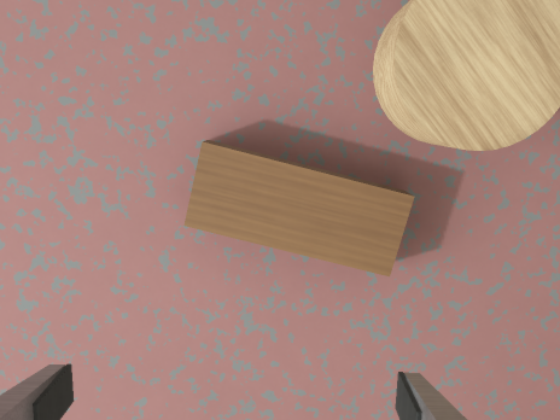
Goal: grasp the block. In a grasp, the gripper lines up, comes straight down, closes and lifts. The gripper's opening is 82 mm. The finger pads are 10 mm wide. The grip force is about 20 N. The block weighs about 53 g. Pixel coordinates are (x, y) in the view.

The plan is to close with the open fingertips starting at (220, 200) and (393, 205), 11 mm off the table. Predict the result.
A finger hits the block on the way in.
